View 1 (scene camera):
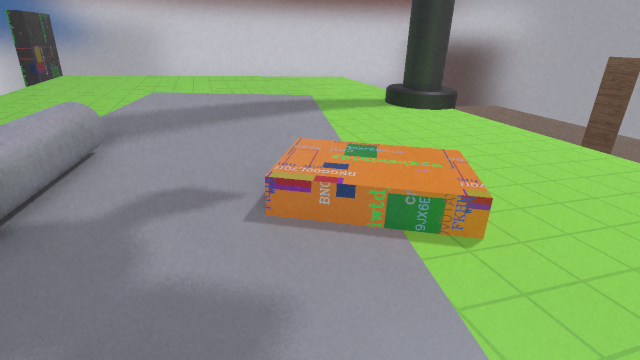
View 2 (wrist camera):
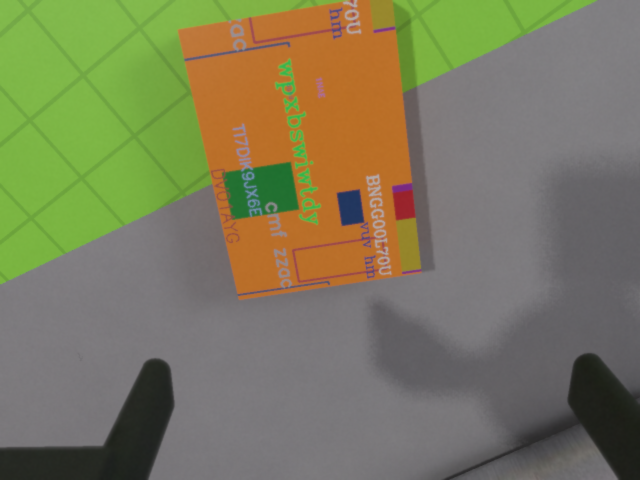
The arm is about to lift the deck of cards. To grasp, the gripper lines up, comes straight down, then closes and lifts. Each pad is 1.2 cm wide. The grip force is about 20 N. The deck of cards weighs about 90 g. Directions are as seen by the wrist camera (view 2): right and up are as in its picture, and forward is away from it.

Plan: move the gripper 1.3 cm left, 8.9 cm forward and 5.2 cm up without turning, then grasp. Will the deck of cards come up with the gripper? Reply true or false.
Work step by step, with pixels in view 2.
Open fingertips: (199, 164) and (416, 162)
Their height above the table: 1.5 cm
Way in: clear.
The fingers overlap it by 0.3 cm from their tips.
Width at the pads: 6.7 cm
Once gripped, the pads press on it about 10° from head-on.
Weight: about 90 g
Center of mass: (308, 154), 0.2 cm horizontally from the middle of where it's gripped
The pads can hold that.
Answer: true
